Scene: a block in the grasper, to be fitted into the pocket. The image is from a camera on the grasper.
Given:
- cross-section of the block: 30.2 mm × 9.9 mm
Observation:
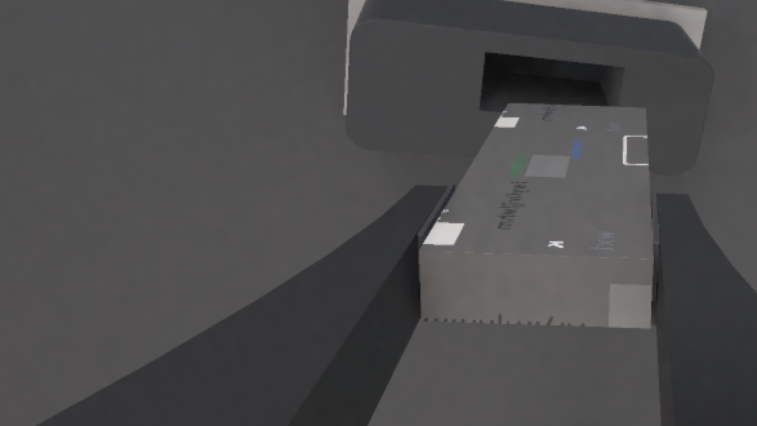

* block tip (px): [576, 127]
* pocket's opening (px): [552, 88]
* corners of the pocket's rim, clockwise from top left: [485, 51], [625, 67], [615, 123], [479, 110]
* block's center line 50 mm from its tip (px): [558, 200]
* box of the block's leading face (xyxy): [508, 102, 645, 151]
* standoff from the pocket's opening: 36.2 mm
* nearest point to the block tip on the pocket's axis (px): [565, 143]
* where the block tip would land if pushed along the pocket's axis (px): [562, 74]

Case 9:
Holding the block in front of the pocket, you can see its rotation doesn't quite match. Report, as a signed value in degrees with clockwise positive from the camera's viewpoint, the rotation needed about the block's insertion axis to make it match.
+7 degrees

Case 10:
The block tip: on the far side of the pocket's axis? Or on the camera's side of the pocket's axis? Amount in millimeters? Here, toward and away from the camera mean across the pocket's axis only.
camera's side, 3.0 mm

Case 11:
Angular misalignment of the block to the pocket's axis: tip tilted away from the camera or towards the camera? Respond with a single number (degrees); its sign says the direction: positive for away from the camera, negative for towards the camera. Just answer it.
10

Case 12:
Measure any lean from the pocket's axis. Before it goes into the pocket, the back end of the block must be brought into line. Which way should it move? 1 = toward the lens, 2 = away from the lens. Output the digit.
2
